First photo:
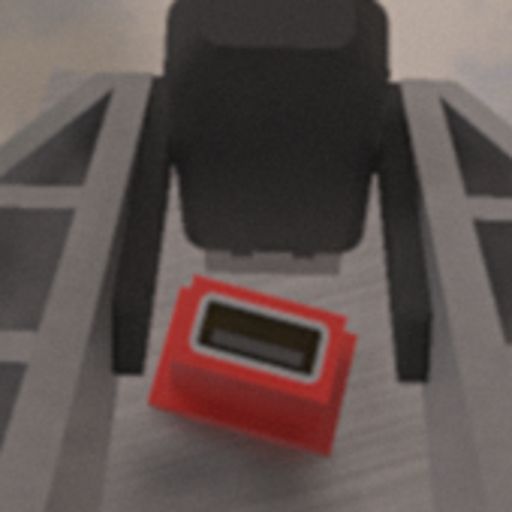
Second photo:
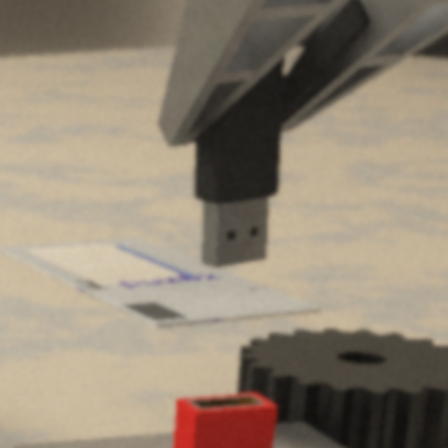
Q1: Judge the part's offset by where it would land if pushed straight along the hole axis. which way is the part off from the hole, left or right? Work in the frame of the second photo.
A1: left
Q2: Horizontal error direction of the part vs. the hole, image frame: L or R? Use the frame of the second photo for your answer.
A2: L
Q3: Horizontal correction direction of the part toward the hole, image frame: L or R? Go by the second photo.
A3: R
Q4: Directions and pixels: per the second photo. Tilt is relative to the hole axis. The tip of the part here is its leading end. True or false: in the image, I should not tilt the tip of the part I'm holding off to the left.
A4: False
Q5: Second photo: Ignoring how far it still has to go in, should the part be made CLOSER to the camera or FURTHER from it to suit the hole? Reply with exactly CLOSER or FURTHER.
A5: CLOSER
